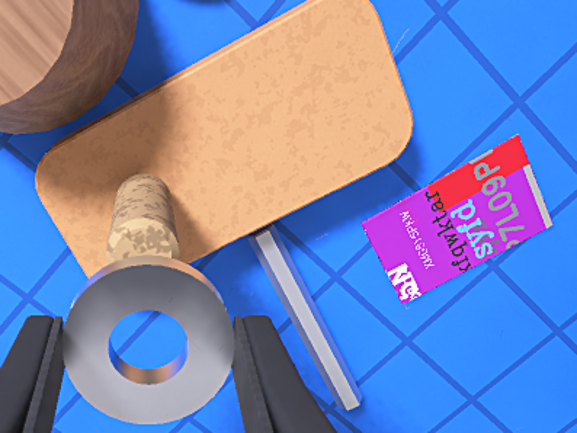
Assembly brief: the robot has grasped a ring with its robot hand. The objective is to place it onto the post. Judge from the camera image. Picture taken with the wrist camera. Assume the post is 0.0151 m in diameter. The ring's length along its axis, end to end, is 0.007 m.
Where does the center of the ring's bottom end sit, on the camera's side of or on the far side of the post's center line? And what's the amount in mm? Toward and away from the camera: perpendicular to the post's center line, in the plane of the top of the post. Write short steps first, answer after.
Leading end at (148, 334), post at (142, 256)
Gap along the axis ≈ 6.5 mm
Pushed straight on, it lands at (148, 320)
Its miss has a component of 64.5 px away from the camera
Scale that way ≈ 4.45 px/mm
Offset = 64.5 / 4.45 = 14.5 mm
Answer: 14.5 mm to the far side
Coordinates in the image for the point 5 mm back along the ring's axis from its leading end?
(148, 343)
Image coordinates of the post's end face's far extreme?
(142, 283)
